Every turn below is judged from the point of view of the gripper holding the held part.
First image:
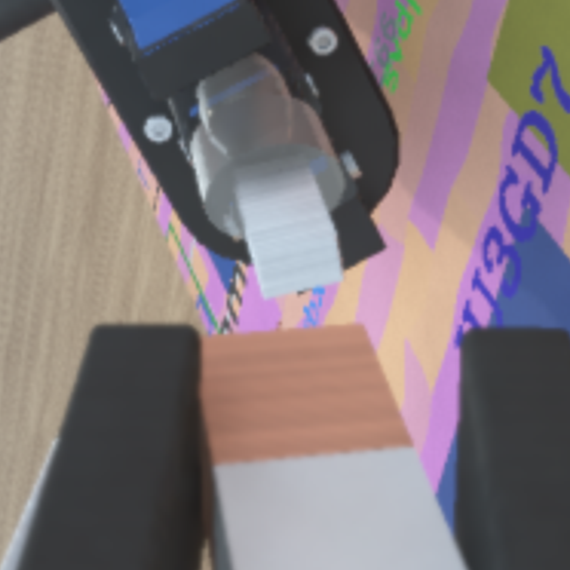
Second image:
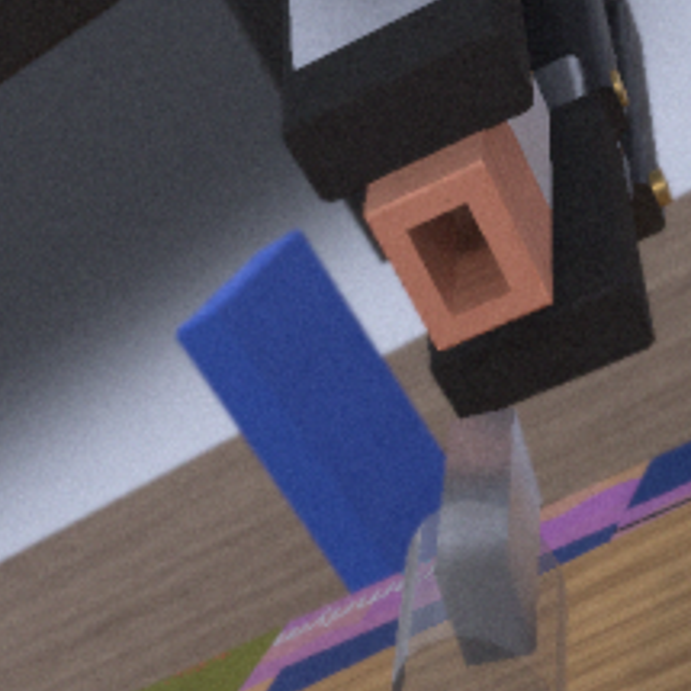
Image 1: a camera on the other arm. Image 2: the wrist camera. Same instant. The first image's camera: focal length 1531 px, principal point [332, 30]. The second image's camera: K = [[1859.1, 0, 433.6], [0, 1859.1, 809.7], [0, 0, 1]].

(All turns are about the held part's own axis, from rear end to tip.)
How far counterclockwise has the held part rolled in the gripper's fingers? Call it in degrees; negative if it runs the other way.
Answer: 16.5
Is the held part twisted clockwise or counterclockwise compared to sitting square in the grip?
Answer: Counterclockwise
